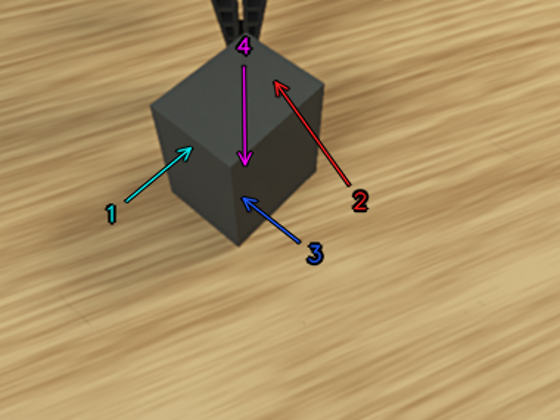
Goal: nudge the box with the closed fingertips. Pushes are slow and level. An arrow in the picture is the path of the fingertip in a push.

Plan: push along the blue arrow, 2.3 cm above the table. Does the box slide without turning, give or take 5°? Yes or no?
No
